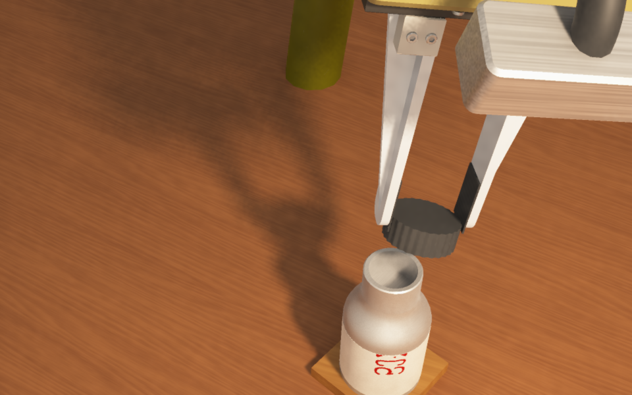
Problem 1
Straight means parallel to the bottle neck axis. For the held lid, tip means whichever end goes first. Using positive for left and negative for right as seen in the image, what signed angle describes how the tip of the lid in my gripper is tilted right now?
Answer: 6°
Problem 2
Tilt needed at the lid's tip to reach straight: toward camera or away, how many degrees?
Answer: Away, 20°
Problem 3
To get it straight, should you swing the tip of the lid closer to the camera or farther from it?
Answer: farther
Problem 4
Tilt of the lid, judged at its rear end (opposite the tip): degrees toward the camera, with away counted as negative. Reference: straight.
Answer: -20°
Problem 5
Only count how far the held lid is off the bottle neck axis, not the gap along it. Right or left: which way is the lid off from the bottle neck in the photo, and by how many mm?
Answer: Right, 10 mm
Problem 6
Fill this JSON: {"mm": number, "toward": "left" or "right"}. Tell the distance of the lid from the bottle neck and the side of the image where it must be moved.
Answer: {"mm": 10, "toward": "left"}
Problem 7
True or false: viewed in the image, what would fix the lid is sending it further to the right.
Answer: False
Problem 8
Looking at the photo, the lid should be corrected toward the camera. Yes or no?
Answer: Yes
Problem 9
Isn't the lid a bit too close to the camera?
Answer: No
